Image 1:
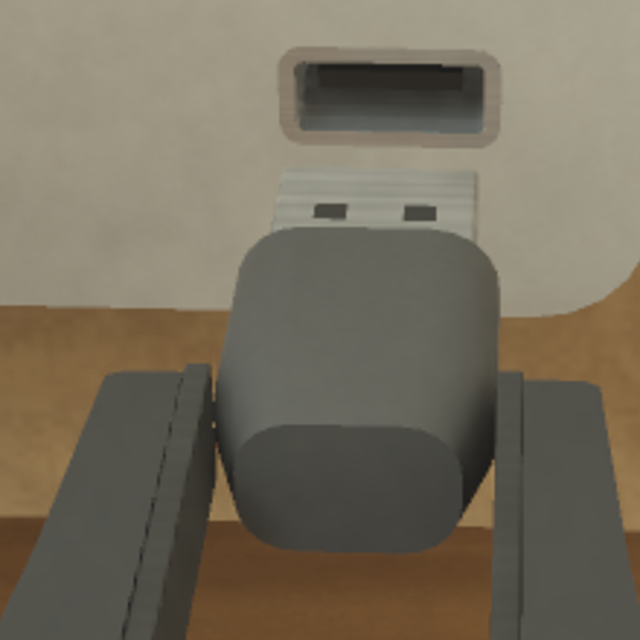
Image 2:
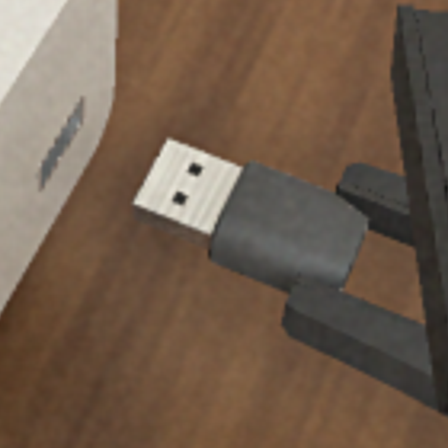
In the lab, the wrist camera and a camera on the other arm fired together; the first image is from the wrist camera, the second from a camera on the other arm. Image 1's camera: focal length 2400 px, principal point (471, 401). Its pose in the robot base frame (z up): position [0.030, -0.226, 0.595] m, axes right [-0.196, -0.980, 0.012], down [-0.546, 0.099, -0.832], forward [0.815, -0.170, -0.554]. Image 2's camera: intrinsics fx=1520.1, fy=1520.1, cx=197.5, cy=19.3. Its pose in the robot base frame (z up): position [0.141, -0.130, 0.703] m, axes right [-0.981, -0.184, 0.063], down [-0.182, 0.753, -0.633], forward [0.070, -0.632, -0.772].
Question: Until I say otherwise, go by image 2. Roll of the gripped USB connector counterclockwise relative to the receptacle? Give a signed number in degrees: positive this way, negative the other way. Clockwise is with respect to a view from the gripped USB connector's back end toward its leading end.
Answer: 0
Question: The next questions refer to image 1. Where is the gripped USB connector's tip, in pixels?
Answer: (380, 199)
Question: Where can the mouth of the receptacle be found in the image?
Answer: (389, 97)
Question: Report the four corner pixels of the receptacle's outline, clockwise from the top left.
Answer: (294, 61), (485, 65), (484, 134), (296, 129)
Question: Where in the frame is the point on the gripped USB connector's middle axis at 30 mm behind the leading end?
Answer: (348, 483)
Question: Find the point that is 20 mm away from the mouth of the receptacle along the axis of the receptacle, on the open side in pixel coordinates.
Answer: (372, 249)
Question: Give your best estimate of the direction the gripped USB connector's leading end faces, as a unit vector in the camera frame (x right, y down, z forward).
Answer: [0.02, -0.55, 0.83]
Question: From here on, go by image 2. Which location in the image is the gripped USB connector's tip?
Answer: (149, 178)
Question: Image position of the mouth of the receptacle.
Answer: (61, 143)
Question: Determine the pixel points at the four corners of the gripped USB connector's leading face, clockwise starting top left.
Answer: (167, 137), (166, 155), (130, 219), (131, 202)
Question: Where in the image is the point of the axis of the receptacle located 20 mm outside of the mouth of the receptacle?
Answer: (190, 195)
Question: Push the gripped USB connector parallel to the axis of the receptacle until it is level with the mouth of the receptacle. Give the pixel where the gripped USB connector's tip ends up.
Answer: (62, 143)
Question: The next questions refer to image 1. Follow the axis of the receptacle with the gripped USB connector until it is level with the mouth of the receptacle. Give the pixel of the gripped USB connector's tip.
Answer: (392, 99)
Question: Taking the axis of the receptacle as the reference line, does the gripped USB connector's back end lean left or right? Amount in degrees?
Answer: 0°
